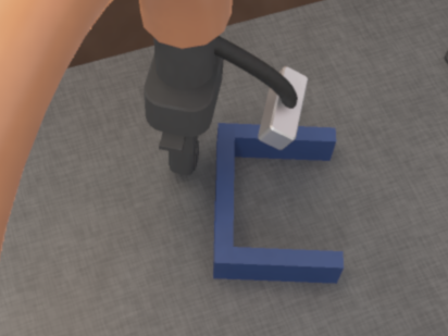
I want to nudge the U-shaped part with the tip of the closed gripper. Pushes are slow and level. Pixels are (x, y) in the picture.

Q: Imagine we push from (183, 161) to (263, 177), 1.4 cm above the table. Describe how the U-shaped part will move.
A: It slides, and turns clockwise by about 25° (seen from above).
